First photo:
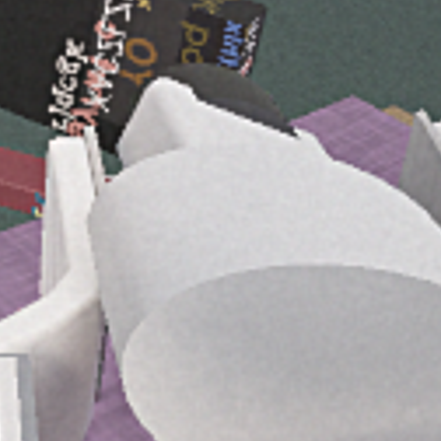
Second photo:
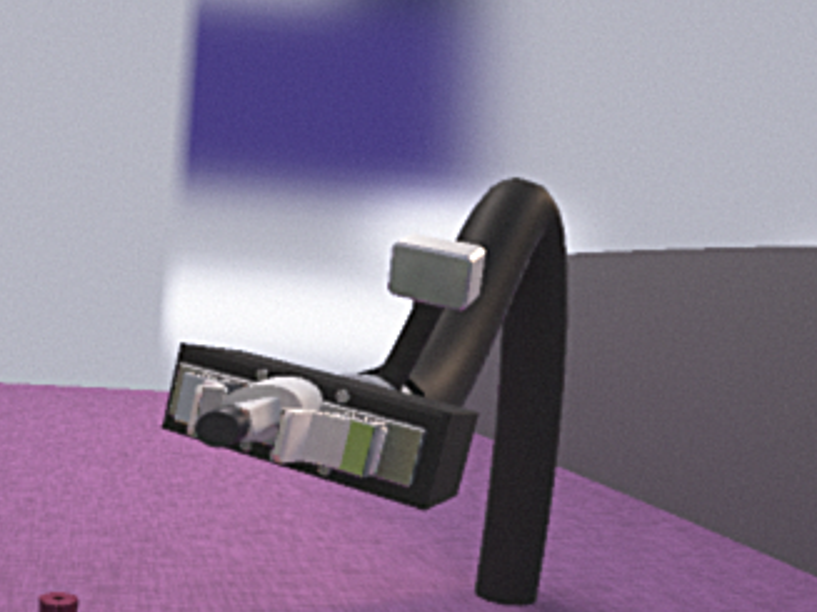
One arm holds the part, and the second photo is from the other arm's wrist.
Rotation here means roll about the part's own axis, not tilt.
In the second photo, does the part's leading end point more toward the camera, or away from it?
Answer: Toward

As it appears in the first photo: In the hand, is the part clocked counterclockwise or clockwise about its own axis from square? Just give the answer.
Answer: Clockwise
